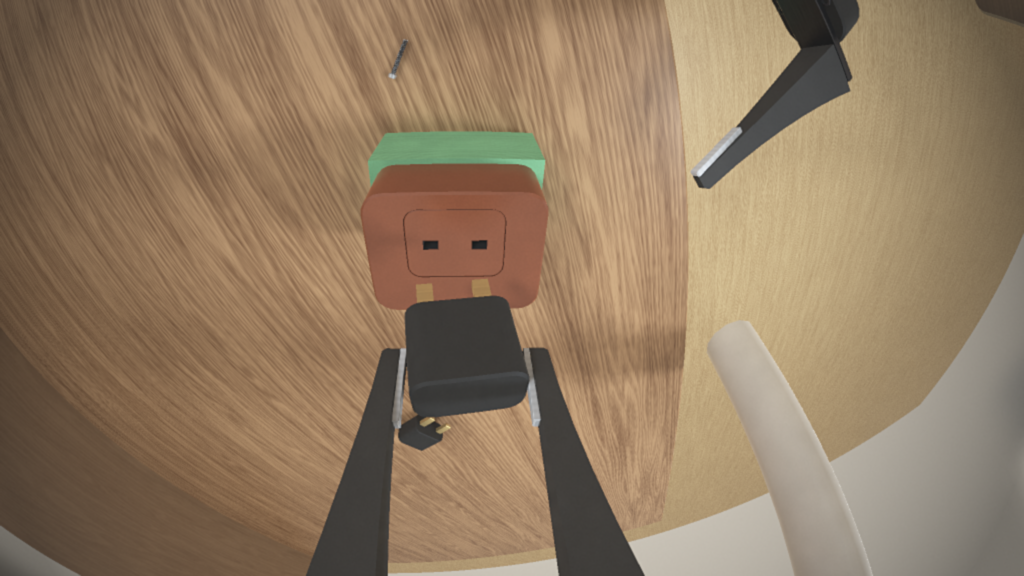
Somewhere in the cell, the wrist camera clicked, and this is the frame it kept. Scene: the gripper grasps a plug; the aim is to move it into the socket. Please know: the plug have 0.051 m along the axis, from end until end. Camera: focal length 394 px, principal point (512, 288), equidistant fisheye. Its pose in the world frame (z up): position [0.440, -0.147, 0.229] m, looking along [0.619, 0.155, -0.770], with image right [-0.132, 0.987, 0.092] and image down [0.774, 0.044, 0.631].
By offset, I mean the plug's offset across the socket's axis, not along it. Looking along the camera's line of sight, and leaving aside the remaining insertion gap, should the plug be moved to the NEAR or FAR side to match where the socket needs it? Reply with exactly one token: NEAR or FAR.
NEAR
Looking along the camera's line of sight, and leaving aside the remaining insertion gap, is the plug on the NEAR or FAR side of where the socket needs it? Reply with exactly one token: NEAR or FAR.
FAR
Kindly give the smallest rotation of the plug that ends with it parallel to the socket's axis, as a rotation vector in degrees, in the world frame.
[8, -6, 0]
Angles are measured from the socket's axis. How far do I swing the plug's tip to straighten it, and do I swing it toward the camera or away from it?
5.9°, away from the camera
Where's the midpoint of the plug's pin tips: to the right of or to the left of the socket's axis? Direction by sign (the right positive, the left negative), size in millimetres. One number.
-0.5
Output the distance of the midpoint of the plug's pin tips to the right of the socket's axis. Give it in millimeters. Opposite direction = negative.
-0.5
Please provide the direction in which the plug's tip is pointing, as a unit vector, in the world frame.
[-0.10, -0.13, -0.99]
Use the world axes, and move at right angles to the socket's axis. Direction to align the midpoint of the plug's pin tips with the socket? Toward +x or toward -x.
-x
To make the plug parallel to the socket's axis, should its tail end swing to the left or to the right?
left
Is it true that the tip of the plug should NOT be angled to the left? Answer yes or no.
yes
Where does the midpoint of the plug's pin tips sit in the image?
(451, 284)
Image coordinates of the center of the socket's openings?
(454, 244)
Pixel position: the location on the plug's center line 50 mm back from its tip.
(470, 395)
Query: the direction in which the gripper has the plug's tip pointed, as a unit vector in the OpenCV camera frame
[-0.21, -0.71, 0.68]
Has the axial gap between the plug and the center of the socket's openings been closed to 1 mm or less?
no
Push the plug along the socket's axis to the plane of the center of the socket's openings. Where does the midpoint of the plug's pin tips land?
(453, 246)
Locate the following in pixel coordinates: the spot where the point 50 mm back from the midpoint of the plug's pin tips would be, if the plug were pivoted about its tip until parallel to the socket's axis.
(449, 387)
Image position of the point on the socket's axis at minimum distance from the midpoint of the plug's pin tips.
(453, 282)
